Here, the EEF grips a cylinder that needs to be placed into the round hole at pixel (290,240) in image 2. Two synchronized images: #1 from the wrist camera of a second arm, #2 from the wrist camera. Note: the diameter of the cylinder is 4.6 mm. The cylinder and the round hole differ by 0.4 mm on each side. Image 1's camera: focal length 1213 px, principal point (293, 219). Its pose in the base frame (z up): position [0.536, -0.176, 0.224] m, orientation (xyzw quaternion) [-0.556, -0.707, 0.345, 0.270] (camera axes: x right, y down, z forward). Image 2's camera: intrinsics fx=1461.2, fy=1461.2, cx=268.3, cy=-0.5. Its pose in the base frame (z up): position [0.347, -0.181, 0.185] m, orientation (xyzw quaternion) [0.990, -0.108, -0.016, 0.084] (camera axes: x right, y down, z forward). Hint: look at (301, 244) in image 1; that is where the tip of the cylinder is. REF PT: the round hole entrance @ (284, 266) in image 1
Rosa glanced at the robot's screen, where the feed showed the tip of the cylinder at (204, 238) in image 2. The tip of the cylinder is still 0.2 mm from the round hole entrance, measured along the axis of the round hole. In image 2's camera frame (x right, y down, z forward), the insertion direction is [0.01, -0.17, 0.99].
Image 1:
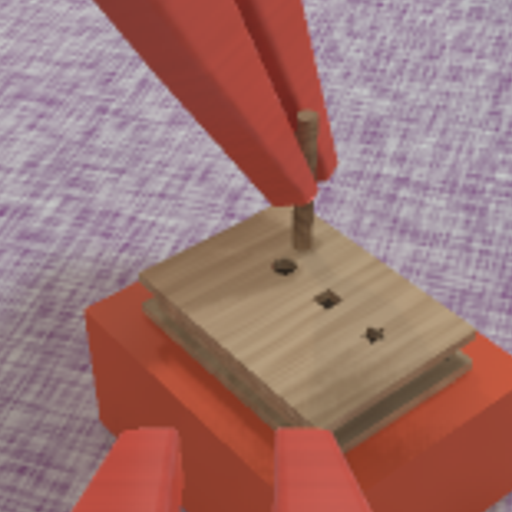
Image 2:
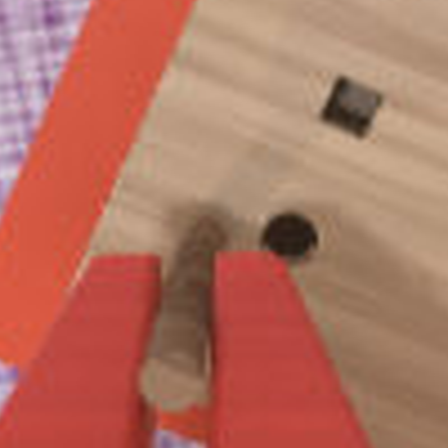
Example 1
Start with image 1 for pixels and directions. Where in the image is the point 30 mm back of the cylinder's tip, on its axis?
(307, 135)
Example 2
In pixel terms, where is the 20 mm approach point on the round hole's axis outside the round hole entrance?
(283, 194)
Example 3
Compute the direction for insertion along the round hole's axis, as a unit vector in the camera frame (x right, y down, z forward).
[0.00, 0.79, 0.62]
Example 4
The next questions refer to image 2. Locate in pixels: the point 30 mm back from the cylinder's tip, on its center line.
(176, 356)
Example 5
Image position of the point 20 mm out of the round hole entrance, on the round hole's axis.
(290, 320)
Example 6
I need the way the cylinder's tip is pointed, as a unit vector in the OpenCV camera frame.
[0.03, -0.14, 0.99]
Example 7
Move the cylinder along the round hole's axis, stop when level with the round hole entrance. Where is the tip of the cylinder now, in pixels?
(204, 238)
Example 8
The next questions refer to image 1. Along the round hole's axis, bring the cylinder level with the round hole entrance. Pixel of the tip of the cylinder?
(301, 245)
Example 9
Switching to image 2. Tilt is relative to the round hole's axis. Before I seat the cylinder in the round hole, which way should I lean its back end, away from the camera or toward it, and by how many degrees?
Away from the camera, by 2 degrees.
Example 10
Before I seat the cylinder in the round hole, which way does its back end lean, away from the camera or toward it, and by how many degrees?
Toward the camera, by 2 degrees.
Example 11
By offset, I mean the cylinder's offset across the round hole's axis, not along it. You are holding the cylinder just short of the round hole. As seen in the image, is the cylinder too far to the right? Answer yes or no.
No
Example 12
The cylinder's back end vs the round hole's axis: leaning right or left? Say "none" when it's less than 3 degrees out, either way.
none
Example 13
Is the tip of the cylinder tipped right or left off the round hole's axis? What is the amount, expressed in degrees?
right, 1 degree
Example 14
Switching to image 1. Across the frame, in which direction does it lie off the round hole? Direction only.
right
